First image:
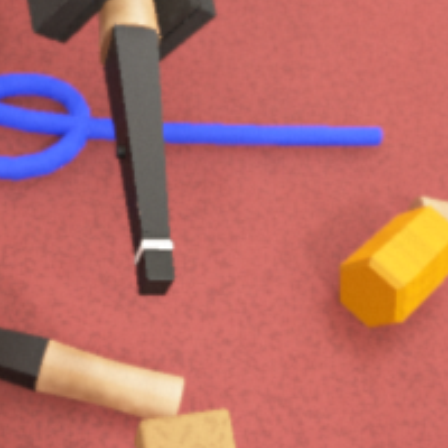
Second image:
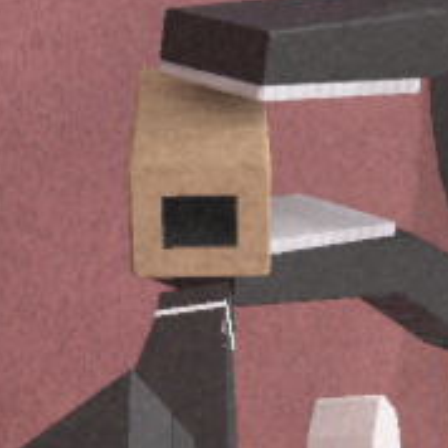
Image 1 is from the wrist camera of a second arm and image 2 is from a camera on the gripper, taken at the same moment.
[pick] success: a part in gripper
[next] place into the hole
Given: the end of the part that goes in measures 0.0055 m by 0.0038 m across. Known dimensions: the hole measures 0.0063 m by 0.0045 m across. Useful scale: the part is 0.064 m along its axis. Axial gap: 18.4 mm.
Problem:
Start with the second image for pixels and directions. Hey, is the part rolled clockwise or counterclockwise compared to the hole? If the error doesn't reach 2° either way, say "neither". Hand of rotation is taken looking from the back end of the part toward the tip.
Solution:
counterclockwise

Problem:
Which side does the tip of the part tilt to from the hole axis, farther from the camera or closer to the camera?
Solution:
farther

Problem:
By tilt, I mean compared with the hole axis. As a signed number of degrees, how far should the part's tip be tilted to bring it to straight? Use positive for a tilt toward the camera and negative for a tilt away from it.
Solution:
+3°

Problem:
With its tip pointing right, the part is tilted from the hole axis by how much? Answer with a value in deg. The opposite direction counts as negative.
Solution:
3

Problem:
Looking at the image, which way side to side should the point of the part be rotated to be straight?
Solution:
Left
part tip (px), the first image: (156, 288)
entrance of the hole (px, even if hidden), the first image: (178, 423)
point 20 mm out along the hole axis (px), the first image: (154, 276)
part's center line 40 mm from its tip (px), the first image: (127, 32)
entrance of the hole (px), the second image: (199, 221)
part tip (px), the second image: (198, 307)
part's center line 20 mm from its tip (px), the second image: (181, 413)
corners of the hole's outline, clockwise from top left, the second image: (163, 198), (234, 197), (234, 245), (164, 246)
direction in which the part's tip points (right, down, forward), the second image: [0.09, -0.47, 0.88]
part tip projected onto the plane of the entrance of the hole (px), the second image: (199, 221)
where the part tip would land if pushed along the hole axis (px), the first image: (178, 423)

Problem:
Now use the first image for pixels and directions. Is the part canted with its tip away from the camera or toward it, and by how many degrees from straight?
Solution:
Tip toward the camera, 3°

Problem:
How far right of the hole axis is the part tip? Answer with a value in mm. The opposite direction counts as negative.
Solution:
0.0
